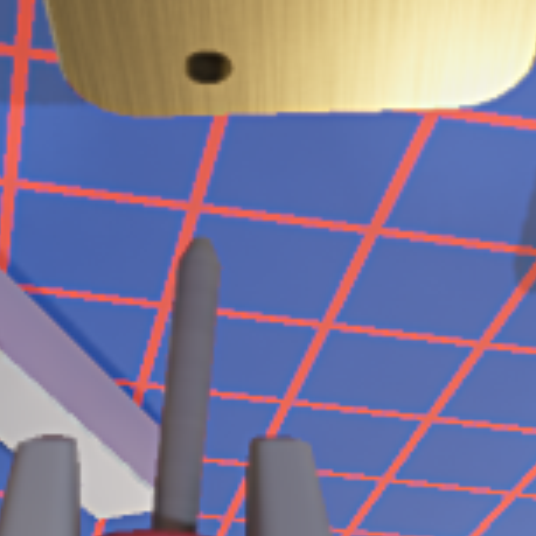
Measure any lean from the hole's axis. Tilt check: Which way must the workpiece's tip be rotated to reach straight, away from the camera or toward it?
The tip must be rotated 9.1° away from the camera.
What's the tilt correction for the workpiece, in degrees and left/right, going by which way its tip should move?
2.9° left
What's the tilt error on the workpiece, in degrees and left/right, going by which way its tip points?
2.9° right
